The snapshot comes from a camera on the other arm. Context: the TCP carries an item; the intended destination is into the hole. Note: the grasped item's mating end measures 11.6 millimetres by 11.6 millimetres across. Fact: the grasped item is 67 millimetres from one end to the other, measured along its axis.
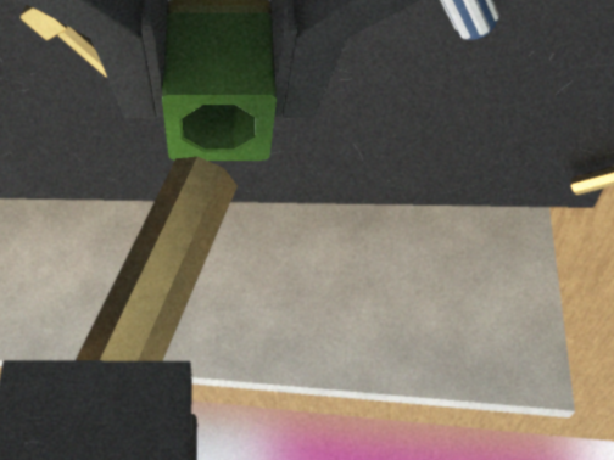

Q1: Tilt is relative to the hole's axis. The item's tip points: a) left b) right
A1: b
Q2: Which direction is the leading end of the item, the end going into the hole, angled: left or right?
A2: right
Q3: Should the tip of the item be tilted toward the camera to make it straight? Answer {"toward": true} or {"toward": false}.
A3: {"toward": true}
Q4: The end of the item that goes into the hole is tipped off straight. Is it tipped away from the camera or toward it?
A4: away
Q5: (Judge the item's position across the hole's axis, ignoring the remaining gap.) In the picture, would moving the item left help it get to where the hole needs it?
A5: No
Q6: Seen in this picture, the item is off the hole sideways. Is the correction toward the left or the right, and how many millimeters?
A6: Toward the right, 2.7 mm
